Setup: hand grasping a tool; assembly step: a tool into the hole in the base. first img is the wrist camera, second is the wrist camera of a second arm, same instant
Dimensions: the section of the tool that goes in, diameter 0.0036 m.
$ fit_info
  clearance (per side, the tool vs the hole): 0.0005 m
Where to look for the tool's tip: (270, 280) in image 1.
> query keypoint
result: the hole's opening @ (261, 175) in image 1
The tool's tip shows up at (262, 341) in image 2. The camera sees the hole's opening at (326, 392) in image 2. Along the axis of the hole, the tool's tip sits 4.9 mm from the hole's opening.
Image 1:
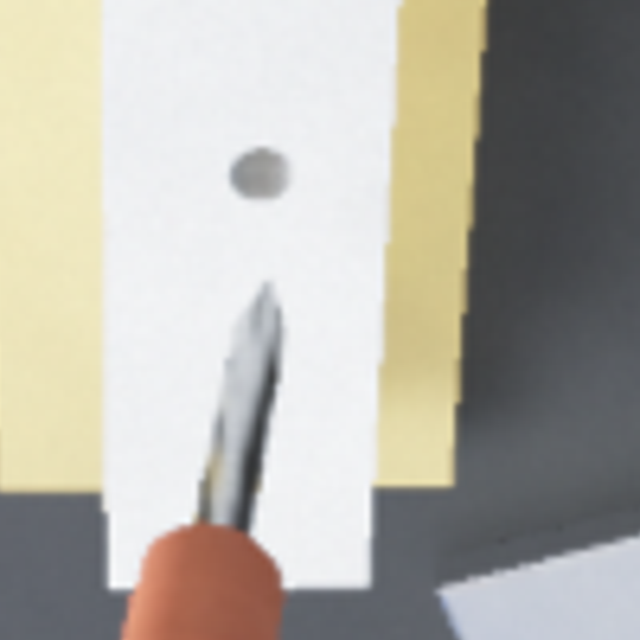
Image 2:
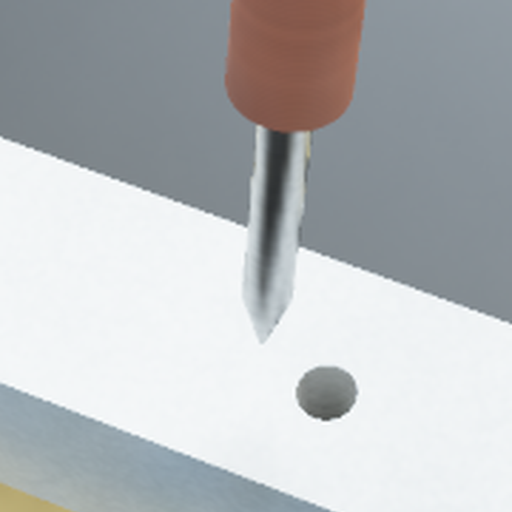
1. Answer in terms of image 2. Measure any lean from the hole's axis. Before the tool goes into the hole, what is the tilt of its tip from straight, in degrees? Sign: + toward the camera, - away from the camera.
+8°

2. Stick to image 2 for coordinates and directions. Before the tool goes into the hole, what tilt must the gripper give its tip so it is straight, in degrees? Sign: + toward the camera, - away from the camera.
-8°

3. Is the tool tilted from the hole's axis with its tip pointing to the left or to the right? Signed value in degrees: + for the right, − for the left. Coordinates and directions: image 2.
-7

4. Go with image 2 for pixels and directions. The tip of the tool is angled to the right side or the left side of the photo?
It is angled to the left side.

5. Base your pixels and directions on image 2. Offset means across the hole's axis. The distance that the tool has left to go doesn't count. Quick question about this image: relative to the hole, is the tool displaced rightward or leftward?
It's displaced leftward.

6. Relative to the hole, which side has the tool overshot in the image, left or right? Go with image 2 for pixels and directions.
Left

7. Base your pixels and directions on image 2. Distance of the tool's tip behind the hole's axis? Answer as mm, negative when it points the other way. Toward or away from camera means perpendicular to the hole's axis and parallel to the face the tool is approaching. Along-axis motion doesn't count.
1.9

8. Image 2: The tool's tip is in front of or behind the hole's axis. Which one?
behind
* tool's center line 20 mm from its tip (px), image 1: (229, 493)
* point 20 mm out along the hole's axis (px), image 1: (282, 386)
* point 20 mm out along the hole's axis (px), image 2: (318, 252)
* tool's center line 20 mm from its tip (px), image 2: (281, 156)
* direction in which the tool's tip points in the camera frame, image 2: [-0.10, 0.66, 0.74]
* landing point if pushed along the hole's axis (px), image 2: (265, 374)
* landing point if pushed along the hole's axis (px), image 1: (265, 231)

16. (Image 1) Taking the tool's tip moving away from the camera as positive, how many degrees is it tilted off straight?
3°

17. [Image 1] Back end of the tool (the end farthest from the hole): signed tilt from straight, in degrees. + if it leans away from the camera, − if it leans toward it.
-3°

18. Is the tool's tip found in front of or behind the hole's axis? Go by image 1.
behind

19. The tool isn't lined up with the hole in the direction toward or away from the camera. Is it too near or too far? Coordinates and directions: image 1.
Too far
